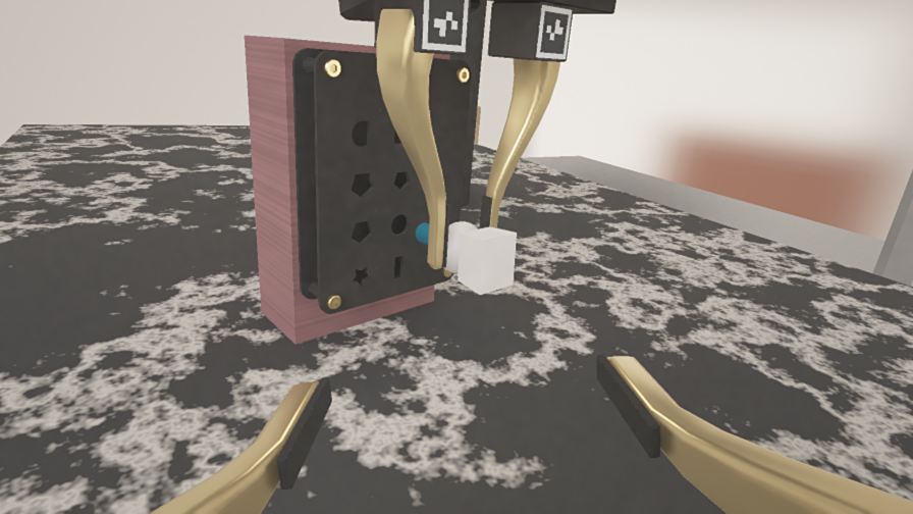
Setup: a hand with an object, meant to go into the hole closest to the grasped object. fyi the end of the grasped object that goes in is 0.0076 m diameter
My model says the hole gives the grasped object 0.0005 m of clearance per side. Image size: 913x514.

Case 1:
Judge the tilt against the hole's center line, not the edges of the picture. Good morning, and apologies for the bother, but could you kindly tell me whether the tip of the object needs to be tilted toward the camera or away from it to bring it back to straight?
Toward

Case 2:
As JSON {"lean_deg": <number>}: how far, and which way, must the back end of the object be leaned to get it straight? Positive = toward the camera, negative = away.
{"lean_deg": -4}

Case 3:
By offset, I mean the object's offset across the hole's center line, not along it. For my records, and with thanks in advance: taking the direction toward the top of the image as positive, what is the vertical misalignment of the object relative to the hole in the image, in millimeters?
+1.2 mm

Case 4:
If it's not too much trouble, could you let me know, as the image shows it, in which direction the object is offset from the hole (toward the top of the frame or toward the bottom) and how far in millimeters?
Toward the top of the frame, 1.2 mm
